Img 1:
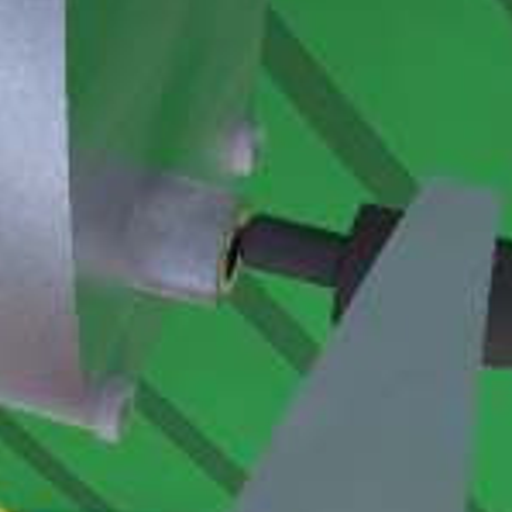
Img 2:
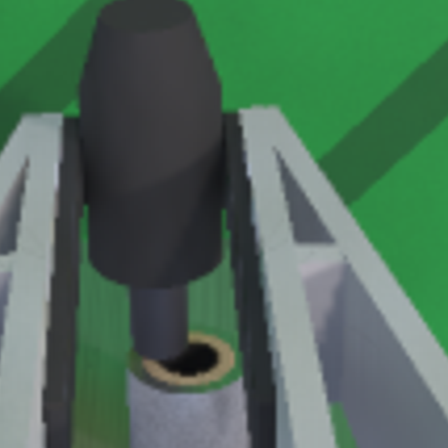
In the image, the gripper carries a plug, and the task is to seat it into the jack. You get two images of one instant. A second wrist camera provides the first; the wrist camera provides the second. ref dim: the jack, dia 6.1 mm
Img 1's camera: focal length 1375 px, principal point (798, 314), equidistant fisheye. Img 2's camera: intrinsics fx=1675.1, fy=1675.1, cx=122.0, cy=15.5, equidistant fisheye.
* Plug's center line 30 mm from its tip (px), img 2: (148, 64)
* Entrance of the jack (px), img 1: (233, 252)
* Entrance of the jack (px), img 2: (188, 358)
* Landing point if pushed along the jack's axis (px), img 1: (233, 234)
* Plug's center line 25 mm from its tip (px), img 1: (487, 299)
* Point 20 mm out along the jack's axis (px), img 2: (185, 174)
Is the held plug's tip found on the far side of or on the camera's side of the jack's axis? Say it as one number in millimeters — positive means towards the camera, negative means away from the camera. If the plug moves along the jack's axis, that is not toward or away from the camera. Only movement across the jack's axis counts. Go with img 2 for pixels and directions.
0.3
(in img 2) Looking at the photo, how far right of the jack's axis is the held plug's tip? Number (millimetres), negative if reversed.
-2.6
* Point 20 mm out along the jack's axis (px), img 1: (423, 301)
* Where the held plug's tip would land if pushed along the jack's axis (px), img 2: (160, 360)
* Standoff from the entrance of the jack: 1.3 mm
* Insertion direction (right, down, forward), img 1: [-0.95, -0.24, -0.19]
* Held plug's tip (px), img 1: (245, 237)
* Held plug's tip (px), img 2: (160, 349)
